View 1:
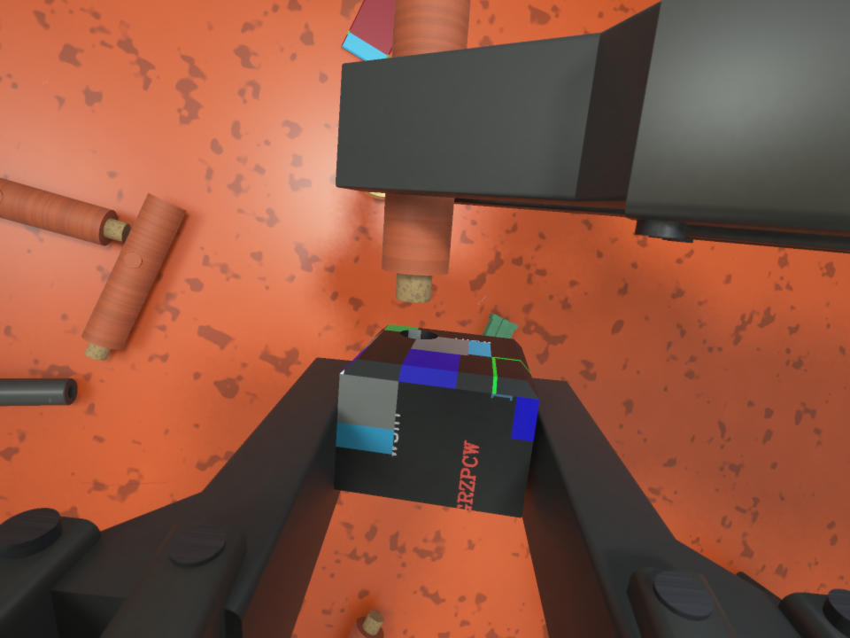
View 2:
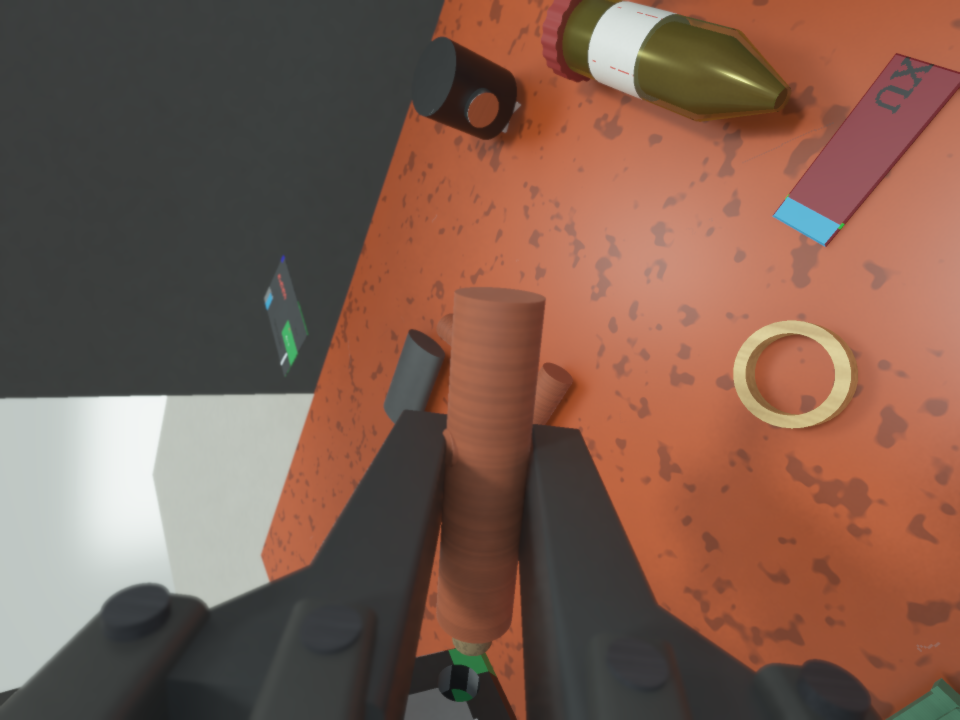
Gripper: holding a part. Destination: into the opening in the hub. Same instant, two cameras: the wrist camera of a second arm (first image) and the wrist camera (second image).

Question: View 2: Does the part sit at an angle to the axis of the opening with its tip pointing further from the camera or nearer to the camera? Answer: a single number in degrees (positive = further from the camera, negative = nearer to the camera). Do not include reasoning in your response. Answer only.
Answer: 0

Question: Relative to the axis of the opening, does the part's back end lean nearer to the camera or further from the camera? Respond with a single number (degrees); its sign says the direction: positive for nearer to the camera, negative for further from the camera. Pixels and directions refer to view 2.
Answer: 0

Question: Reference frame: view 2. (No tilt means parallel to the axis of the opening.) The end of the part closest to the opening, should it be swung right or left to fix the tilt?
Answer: It should be swung left.

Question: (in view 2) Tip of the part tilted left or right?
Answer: Right

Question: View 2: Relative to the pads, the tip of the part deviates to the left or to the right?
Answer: right

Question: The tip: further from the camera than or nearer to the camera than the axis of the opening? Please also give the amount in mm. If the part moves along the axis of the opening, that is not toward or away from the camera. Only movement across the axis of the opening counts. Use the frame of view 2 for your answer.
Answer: 3.0 mm further

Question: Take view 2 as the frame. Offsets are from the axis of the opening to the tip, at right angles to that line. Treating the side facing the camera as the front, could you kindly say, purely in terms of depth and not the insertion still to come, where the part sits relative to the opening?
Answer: Behind it
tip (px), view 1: (413, 299)
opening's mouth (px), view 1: (418, 334)
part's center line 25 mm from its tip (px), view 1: (421, 169)
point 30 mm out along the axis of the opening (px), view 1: (433, 177)
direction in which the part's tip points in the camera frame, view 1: [-0.07, 0.97, 0.23]
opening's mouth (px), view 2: (458, 682)
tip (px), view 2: (472, 640)
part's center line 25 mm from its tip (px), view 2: (482, 517)
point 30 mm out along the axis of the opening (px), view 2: (476, 536)
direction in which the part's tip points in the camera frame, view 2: [-0.07, 0.96, 0.28]
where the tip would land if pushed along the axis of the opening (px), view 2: (468, 669)
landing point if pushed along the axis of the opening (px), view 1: (410, 330)

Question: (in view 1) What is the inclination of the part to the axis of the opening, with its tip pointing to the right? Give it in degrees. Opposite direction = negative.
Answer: 1
